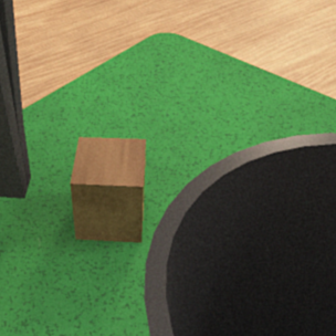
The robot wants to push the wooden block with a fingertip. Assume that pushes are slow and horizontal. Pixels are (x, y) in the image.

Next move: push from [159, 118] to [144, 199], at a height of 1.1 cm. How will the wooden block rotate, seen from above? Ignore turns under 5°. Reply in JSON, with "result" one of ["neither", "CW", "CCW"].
{"result": "CW"}
